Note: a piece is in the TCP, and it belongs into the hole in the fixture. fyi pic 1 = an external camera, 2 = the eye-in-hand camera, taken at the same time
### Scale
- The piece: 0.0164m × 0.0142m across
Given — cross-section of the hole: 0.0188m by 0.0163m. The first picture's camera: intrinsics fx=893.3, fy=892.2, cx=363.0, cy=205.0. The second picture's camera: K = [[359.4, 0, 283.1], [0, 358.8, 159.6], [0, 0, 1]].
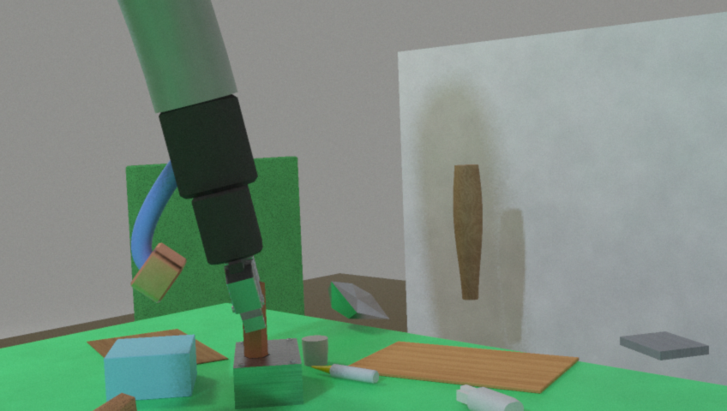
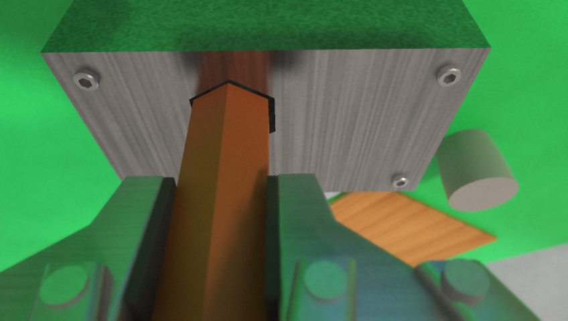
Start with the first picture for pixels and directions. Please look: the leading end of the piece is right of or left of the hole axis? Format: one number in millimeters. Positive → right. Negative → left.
-0.5

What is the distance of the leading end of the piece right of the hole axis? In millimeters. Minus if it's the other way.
-0.5
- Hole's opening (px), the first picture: [257, 355]
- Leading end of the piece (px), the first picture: [256, 355]
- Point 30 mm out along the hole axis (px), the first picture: [254, 312]
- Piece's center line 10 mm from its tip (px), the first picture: [255, 340]
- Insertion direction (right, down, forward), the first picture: [0.04, 1.00, 0.08]
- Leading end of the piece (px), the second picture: [233, 114]
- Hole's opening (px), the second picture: [234, 116]
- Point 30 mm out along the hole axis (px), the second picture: [222, 259]
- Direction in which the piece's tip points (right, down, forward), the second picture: [-0.02, -0.79, 0.61]
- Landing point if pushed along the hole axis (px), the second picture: [233, 114]
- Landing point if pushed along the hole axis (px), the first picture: [256, 355]
